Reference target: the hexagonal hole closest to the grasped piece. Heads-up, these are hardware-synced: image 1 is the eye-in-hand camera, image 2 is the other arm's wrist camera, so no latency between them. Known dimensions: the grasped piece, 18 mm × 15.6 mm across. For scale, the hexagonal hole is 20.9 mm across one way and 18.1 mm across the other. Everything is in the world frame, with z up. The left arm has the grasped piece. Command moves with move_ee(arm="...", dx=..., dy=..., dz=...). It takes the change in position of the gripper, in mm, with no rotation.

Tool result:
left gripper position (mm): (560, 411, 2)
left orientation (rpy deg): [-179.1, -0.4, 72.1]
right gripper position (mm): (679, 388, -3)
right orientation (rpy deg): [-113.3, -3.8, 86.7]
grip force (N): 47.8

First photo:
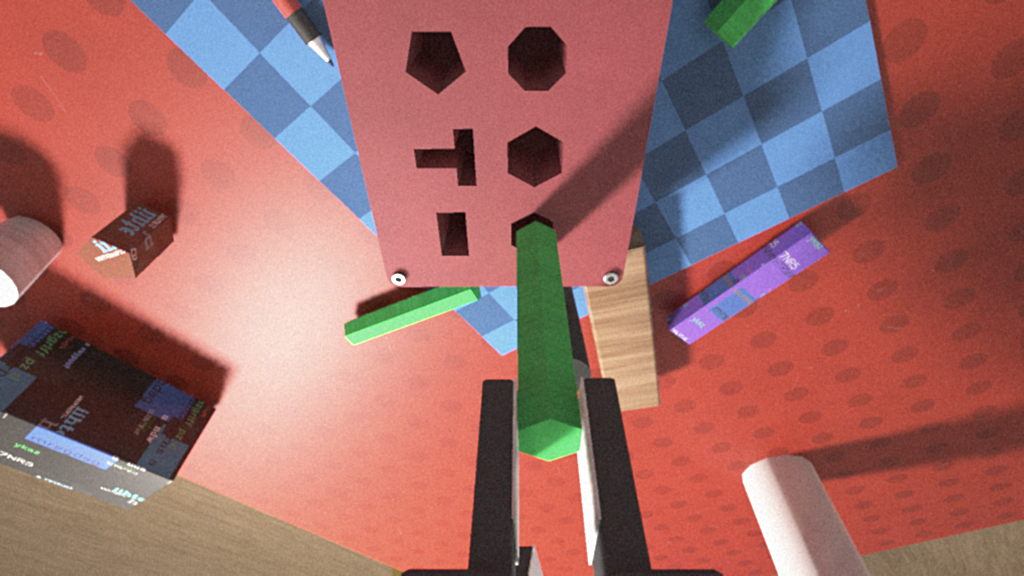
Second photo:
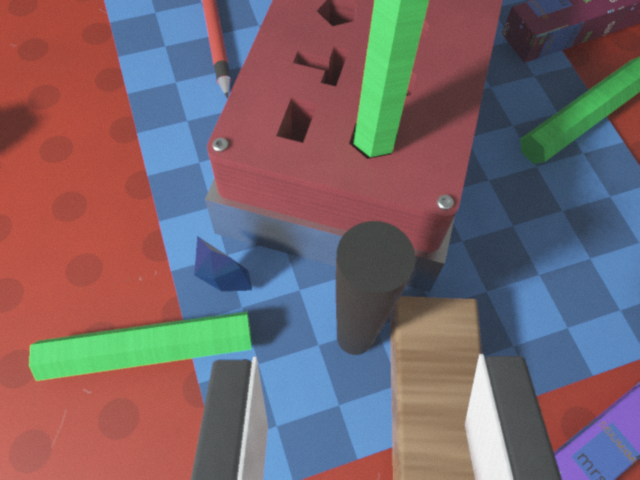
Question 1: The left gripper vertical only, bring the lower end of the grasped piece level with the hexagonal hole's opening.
move_ee(arm="left", dx=0, dy=0, dz=-2)
